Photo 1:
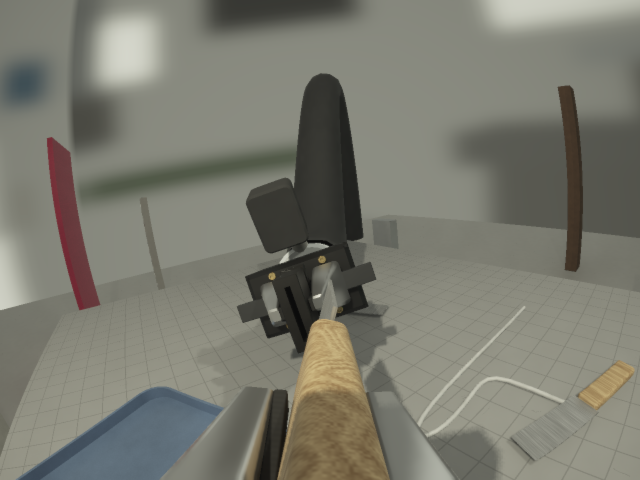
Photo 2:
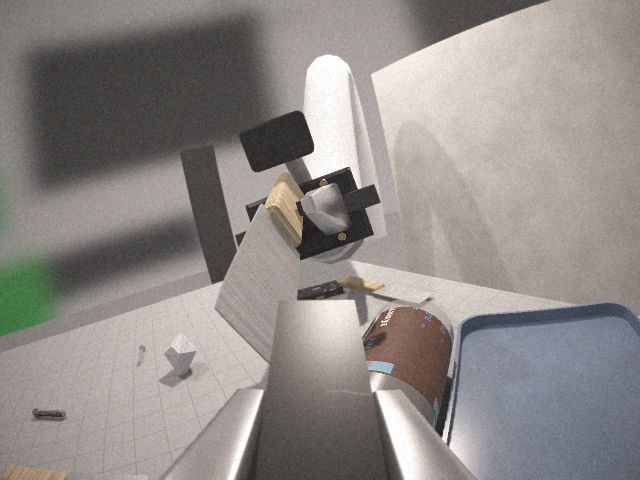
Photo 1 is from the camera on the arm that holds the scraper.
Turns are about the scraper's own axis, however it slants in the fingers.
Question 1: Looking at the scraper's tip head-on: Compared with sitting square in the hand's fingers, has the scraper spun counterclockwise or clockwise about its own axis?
Counterclockwise

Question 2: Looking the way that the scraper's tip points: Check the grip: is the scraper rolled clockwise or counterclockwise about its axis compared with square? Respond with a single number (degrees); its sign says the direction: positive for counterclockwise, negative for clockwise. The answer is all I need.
-12

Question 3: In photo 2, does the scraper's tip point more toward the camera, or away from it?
Toward

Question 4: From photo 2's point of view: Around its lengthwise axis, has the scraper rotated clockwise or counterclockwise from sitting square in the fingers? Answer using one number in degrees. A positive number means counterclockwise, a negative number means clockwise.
12
